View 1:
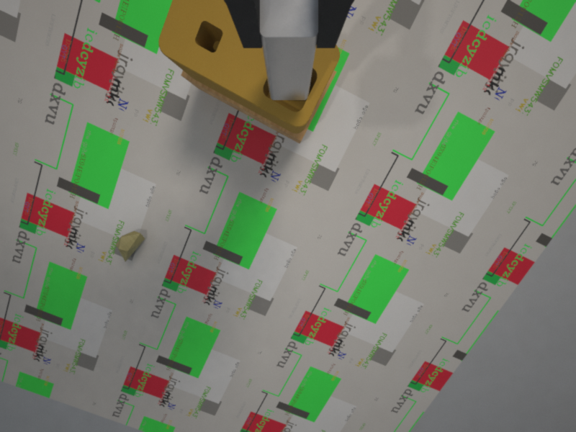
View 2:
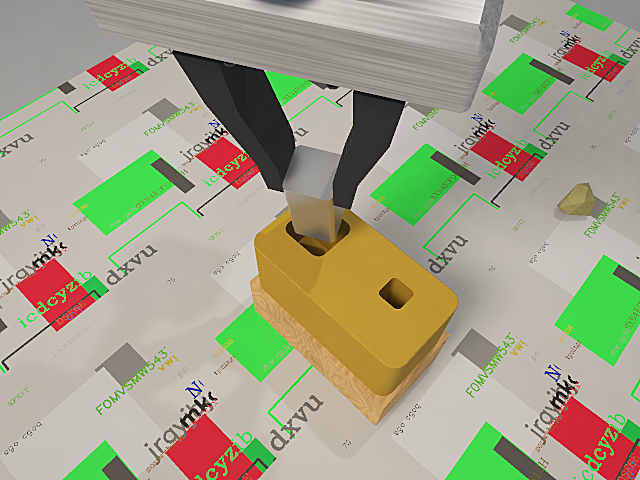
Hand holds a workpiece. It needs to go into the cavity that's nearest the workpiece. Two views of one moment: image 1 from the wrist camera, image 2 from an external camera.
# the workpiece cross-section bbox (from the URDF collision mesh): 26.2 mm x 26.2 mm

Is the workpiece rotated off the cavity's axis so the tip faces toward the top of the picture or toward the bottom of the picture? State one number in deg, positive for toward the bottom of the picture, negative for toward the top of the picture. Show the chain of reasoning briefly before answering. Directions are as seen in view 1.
Tip at (289, 81)
50 mm back along its center line: (289, 26)
If it were straight, that would be at (288, 51)
The difference has a component of 26.3 px toward the top of the picture
At about 2.31 px/mm, that's 26.3 / 2.31 = 11.4 mm
Its rear end leans asin(11.4 / 50) = 13° that way, so its tip points toward the bottom of the picture
=> 13
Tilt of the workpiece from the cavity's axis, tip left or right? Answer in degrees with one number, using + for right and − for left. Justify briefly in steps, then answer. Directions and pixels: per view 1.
Tip at (289, 81)
50 mm back along its center line: (289, 26)
If it were straight, that would be at (288, 51)
The difference has a component of 0.5 px right
At about 2.04 px/mm, that's 0.5 / 2.04 = 0.2 mm
Its rear end leans asin(0.2 / 50) = 0° that way
=> 0
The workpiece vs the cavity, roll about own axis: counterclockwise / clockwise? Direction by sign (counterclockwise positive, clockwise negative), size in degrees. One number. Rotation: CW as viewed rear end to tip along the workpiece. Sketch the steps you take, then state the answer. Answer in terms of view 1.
Across its tip, its midline runs from (269, 81) to (308, 81)
Matched to the cavity, that would run from (272, 72) to (306, 89)
So it's rolled about 28° counterclockwise
=> 28
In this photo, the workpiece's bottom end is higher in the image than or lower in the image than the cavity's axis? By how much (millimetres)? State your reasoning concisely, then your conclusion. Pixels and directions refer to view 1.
Tip at (289, 81), cavity at (289, 82)
Gap along the axis ≈ 9.3 mm
Pushed straight in, it lands at (289, 84)
Its miss has a component of 1.9 px toward the bottom of the picture
Scale that way ≈ 1.52 px/mm
Offset = 1.9 / 1.52 = 1.2 mm
=> lower, 1.2 mm
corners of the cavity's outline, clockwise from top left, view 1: (280, 49), (320, 72), (299, 115), (260, 93)
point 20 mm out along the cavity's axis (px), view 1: (289, 74)
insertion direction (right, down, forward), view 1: [0.00, -0.23, 0.97]
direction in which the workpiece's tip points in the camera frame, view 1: [0.00, 0.00, 1.00]
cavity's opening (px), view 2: (318, 228)
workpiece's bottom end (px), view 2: (319, 218)
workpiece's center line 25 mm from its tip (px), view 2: (317, 201)
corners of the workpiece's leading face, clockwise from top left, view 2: (305, 194), (346, 204), (334, 243), (292, 232)
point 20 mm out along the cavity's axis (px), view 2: (318, 209)
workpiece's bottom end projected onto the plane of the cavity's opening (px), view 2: (319, 227)
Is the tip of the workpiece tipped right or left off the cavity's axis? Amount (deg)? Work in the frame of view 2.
right, 4°
